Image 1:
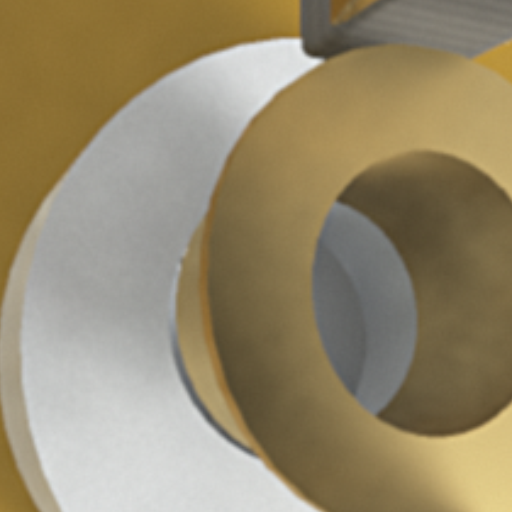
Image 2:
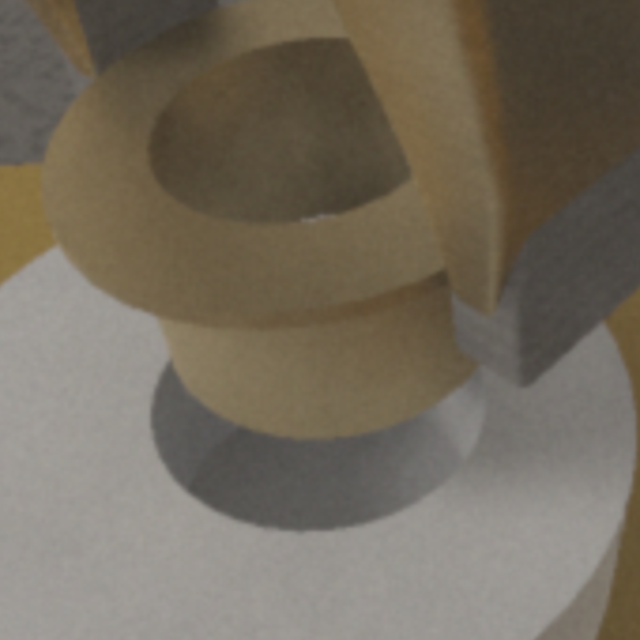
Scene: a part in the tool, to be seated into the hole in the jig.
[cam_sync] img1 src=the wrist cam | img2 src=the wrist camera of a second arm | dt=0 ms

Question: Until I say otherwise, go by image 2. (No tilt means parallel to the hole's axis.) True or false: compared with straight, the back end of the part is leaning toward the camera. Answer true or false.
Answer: true

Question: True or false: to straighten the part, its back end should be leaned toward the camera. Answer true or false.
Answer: false

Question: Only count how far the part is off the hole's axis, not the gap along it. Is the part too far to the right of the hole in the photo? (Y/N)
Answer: Y

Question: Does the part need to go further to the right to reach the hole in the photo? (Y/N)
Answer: N

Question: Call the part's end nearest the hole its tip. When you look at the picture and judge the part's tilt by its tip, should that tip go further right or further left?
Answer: The tip should go further left.

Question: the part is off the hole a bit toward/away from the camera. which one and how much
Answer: away, 2.4 mm
